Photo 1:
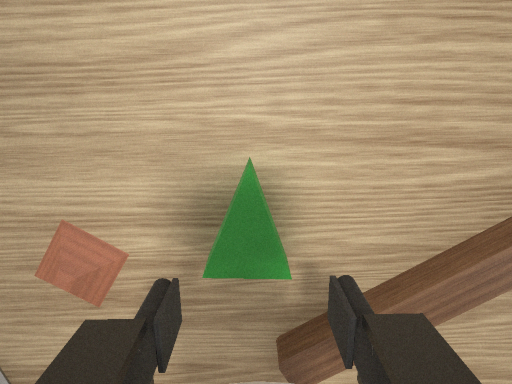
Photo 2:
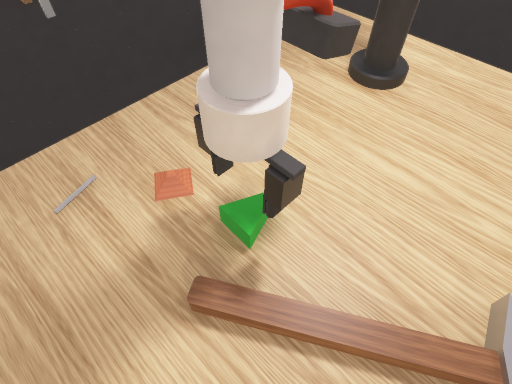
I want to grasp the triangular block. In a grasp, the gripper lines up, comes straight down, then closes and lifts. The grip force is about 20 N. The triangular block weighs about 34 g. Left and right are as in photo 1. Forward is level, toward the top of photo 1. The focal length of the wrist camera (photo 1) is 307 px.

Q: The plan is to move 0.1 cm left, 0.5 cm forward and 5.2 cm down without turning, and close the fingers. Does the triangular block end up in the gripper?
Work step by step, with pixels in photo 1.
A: Open fingertips: [199, 234] and [303, 232]
Their height above the table: 1.4 cm
Way in: clear.
The fingers overlap it by 1.2 cm from their tips.
Width at the pads: 3.7 cm
Once gripped, the pads press on it about 20° from head-on.
Weight: about 34 g
Center of mass: [248, 233], 0.0 cm horizontally from the middle of where it's gripped
The pads can hold that.
Answer: Yes

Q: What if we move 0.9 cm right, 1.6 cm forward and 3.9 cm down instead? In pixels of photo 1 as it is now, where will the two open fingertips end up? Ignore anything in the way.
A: [215, 223] and [330, 221]
